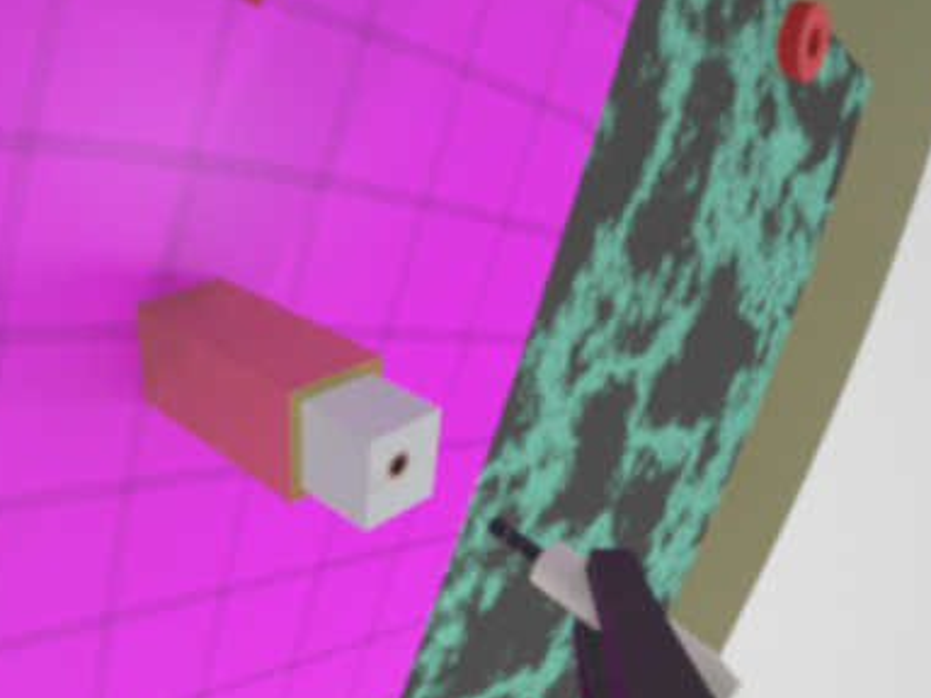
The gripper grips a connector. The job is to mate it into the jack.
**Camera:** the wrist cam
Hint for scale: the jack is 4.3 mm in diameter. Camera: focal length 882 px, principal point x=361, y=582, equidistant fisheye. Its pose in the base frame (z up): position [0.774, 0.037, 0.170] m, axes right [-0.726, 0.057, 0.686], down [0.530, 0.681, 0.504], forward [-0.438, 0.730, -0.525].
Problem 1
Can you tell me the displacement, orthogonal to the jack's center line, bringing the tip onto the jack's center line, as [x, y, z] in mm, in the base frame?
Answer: [6.6, -7.9, 0.0]
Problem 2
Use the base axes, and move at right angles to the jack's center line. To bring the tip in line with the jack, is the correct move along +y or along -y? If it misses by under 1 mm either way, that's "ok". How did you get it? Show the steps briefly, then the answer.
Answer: Move toward the bottom of the picture ≈ 0.0 mm, along [0.77, 0.64, 0.00]
Move to the far side ≈ -10.3 mm, along [-0.64, 0.77, 0.00]
y: 0.0 × 0.64 + -10.3 × 0.77 = -7.9 mm
=> -y
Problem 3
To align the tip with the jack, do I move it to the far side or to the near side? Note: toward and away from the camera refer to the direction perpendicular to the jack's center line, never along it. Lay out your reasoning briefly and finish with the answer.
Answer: Tip at x=491, y=522, jack at x=398, y=465
Gap along the axis ≈ 18.1 mm
Pushed straight in, it lands at x=422, y=480
Its miss has a component of 28.8 px to the far side
Scale that way ≈ 2.79 px/mm
Offset = 28.8 / 2.79 = 10.3 mm
=> Near side
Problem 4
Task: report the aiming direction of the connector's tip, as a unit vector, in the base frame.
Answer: [-0.03, -0.04, -1.00]
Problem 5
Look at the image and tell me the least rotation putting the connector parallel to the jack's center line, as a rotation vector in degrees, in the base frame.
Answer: [2, -2, 0]
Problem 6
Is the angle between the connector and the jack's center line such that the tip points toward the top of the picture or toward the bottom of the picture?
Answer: Up
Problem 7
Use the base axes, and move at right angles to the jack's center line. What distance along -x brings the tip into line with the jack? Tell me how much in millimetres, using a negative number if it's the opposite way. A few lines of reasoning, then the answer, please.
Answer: Move toward the bottom of the picture ≈ 0.0 mm, along [0.77, 0.64, 0.00]
Move to the far side ≈ -10.3 mm, along [-0.64, 0.77, 0.00]
x: 0.0 × 0.77 + -10.3 × -0.64 = 6.6 mm
=> -6.6
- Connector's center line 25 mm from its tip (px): x=593, y=595
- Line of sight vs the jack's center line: 56°
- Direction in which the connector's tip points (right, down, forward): [-0.66, -0.55, 0.51]
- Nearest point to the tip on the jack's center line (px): x=469, y=509
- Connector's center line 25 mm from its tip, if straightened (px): x=597, y=589
